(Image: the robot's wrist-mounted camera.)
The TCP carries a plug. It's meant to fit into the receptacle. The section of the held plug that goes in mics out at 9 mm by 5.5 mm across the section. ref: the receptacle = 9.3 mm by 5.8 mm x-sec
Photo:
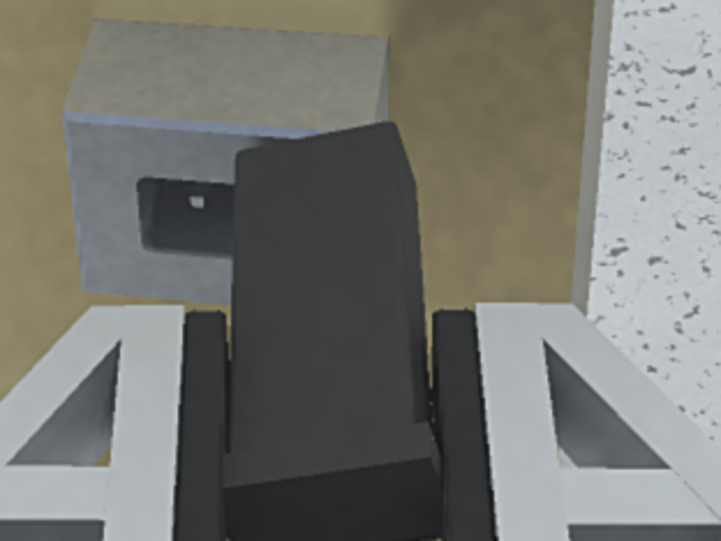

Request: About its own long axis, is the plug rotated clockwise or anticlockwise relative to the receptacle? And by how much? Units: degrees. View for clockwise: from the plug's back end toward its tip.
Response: Anticlockwise, 14°

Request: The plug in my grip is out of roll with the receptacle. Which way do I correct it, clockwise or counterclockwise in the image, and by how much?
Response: Clockwise, by 14°.

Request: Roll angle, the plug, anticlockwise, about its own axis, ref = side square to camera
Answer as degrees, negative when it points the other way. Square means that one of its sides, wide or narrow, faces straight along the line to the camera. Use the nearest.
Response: +14

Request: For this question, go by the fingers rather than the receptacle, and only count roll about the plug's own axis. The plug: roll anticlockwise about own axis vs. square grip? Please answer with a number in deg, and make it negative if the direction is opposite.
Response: +14

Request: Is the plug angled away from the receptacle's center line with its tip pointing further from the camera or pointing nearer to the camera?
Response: Nearer

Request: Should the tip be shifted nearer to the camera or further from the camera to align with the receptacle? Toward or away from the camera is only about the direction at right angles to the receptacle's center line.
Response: Further

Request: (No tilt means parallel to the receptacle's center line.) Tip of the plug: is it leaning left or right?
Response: Left.
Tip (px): (326, 167)
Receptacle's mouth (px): (218, 221)
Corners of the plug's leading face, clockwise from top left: (232, 147), (394, 115), (418, 187), (260, 217)
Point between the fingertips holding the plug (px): (329, 345)
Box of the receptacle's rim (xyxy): [135, 175, 300, 266]
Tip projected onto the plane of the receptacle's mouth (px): (327, 157)
